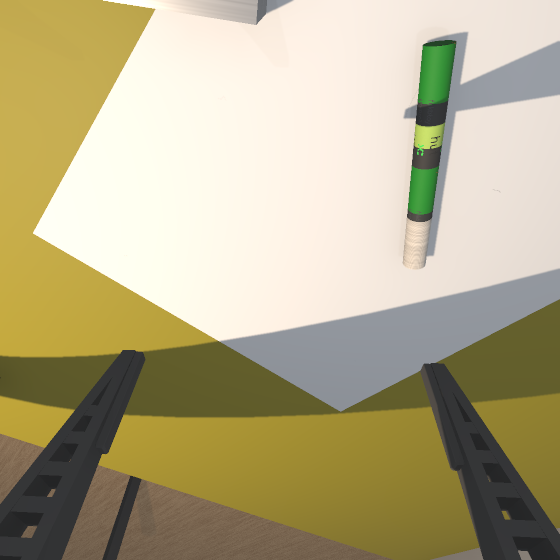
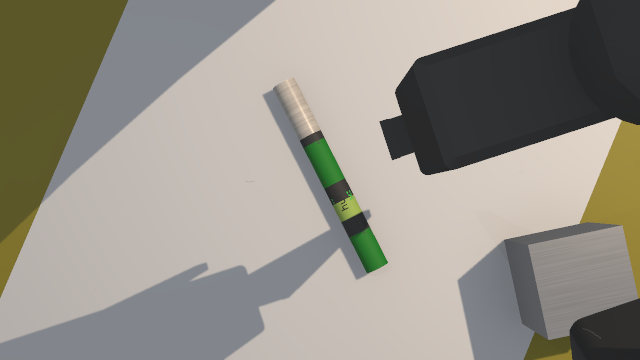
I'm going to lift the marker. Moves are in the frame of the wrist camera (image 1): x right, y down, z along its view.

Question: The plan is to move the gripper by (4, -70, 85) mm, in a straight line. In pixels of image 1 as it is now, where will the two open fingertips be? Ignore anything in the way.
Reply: (209, 195) and (368, 200)

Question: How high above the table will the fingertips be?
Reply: 50 mm

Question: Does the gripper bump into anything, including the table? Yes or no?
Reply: No

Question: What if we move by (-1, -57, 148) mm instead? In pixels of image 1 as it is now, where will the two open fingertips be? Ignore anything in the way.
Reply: (219, 232) and (340, 237)

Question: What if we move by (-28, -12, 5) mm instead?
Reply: (63, 313) and (327, 324)
